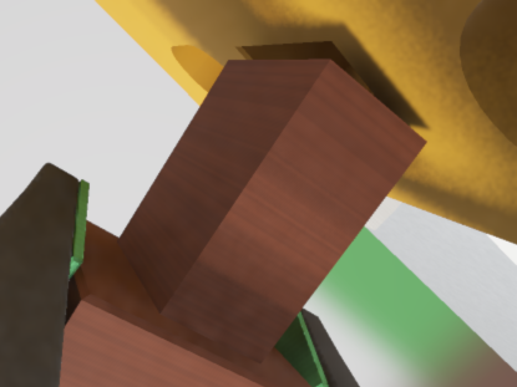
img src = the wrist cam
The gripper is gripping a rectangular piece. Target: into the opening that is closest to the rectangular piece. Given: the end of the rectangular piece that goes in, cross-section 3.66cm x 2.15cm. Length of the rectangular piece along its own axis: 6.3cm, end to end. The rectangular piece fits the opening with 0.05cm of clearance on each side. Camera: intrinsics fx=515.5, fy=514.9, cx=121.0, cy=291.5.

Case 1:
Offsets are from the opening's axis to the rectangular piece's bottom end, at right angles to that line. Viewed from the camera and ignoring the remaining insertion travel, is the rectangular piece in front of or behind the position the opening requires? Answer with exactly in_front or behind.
in_front
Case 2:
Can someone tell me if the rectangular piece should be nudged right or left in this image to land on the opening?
It should be nudged left.
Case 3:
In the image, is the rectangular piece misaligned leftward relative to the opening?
No
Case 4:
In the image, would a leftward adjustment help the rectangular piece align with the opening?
Yes
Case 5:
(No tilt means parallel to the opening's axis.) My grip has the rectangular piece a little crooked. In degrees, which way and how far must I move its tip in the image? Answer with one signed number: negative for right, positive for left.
-9°
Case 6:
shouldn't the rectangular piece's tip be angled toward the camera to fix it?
no
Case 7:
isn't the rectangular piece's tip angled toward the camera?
yes
